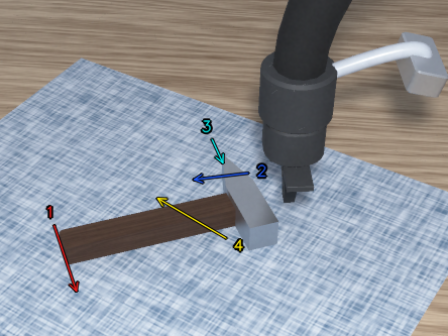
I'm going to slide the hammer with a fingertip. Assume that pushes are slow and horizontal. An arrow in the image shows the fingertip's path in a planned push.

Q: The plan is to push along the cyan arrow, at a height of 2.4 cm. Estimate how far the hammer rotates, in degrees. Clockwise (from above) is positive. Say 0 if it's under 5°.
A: 0
